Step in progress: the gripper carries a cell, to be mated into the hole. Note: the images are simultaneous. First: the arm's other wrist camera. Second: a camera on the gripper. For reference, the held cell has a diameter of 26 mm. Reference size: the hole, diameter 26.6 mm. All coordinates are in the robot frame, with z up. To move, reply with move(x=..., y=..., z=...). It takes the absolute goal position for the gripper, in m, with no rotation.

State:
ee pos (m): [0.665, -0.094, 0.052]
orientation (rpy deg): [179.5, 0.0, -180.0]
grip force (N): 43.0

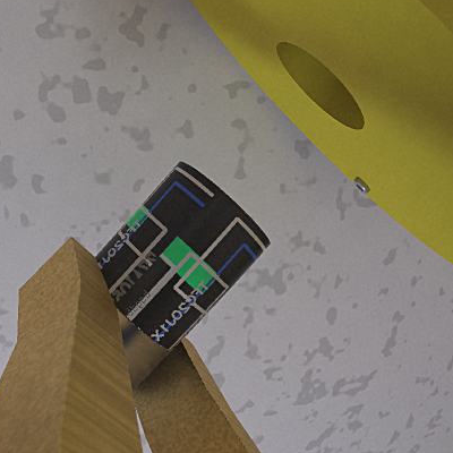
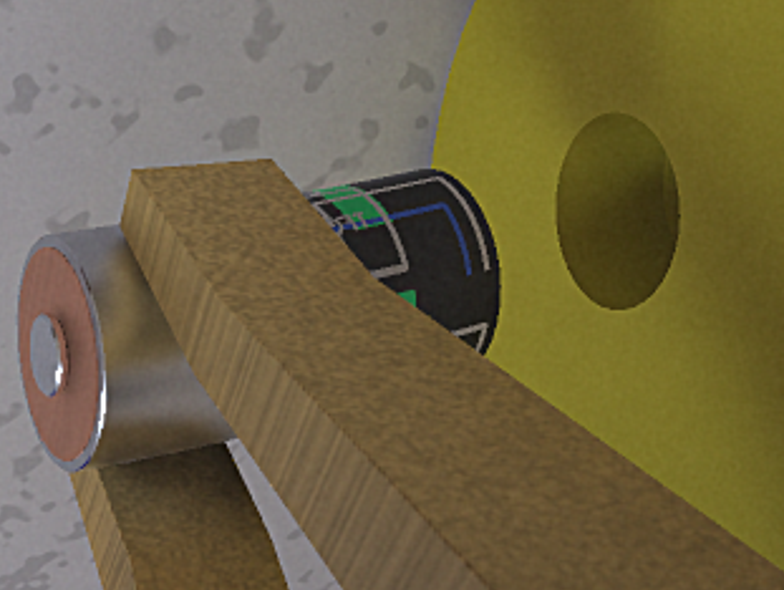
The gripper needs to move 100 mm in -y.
move(x=0.665, y=-0.194, z=0.052)
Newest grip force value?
43.0 N
